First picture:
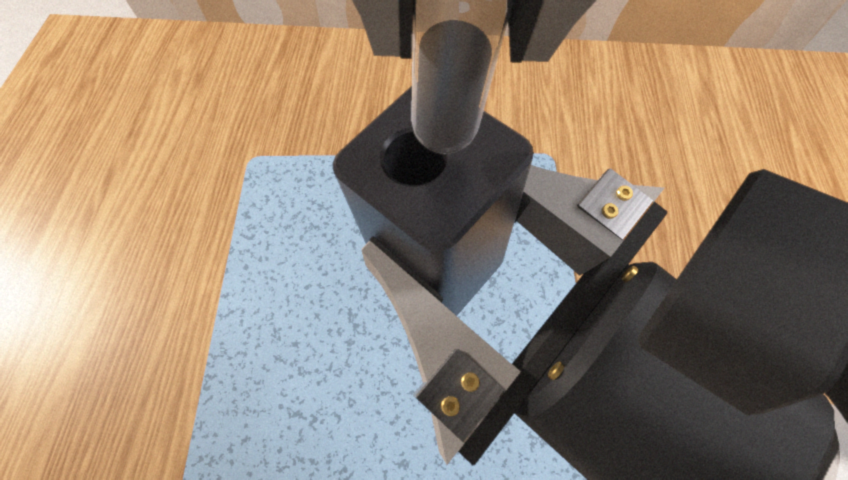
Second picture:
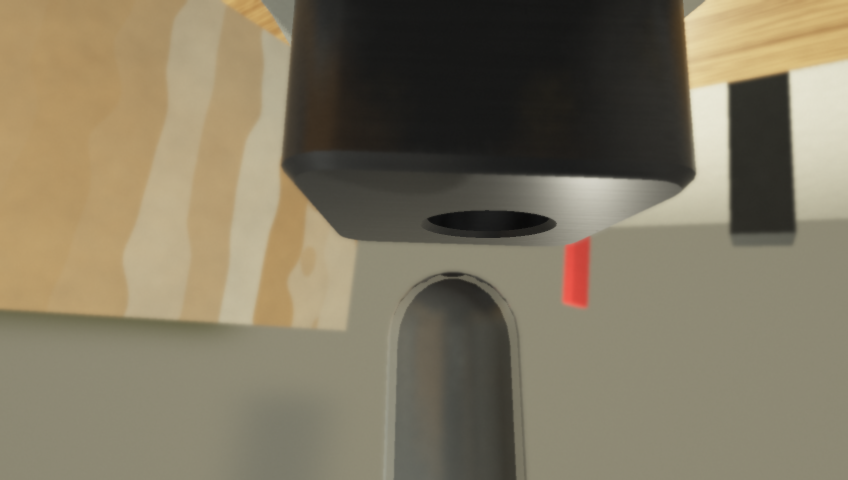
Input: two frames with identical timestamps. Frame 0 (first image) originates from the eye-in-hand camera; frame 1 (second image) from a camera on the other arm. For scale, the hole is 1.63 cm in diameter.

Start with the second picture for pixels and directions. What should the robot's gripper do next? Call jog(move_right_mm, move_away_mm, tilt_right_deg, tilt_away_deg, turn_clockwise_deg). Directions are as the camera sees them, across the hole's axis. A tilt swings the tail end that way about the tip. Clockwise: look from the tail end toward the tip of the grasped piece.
jog(4.3, 5.8, -2, 8, 0)
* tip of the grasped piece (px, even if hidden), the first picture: (443, 136)
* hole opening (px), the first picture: (415, 155)
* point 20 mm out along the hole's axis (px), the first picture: (408, 102)
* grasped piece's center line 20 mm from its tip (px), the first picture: (450, 82)
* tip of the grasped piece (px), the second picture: (452, 274)
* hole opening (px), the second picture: (487, 226)
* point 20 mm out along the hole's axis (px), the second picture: (486, 379)
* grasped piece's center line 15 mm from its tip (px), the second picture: (453, 406)
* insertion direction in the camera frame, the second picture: [0.03, -0.98, 0.17]
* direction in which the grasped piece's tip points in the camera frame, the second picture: [0.01, -0.95, 0.30]
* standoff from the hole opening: 7.2 mm
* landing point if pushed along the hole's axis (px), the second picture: (453, 216)
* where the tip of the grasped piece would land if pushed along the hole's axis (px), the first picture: (443, 153)

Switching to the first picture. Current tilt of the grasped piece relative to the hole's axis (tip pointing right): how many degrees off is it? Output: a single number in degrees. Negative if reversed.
-5
